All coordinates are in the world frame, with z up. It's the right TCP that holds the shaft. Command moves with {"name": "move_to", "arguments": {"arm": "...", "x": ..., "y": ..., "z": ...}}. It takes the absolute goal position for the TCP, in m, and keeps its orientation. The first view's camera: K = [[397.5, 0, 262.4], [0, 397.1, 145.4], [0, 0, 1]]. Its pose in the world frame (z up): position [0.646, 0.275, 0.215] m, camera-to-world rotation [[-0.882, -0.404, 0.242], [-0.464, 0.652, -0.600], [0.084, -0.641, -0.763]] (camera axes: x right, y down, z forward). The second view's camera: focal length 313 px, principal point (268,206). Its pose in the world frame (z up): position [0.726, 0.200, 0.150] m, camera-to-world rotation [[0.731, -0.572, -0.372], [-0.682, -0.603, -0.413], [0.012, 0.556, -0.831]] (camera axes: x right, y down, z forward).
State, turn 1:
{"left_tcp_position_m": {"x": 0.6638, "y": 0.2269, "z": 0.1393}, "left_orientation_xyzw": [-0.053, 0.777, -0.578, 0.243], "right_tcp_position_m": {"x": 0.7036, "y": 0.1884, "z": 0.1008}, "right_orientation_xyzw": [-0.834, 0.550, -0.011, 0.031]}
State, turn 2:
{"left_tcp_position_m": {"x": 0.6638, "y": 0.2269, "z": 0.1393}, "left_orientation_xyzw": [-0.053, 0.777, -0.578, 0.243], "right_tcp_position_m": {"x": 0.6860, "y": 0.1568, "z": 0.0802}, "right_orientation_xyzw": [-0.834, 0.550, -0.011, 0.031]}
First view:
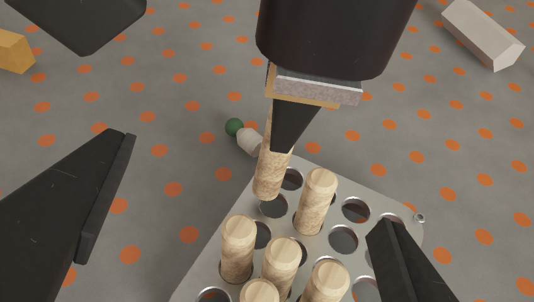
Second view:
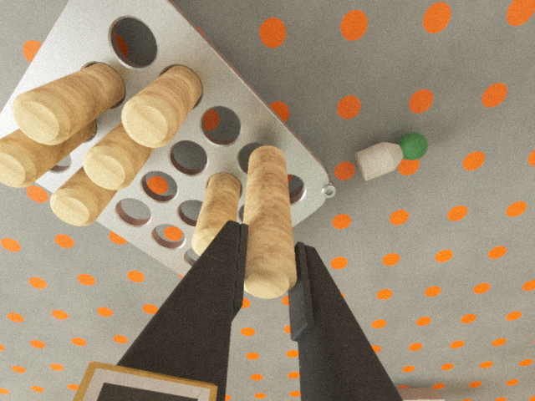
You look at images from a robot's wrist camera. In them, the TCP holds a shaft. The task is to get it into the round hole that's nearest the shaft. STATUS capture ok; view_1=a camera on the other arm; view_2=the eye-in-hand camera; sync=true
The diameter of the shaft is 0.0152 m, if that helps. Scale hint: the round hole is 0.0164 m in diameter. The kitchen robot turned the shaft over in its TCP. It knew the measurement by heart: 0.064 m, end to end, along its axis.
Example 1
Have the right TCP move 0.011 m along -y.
{"name": "move_to", "arguments": {"arm": "right", "x": 0.6860, "y": 0.1458, "z": 0.0802}}
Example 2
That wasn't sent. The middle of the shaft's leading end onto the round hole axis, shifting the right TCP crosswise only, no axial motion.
{"name": "move_to", "arguments": {"arm": "right", "x": 0.6794, "y": 0.1569, "z": 0.0802}}
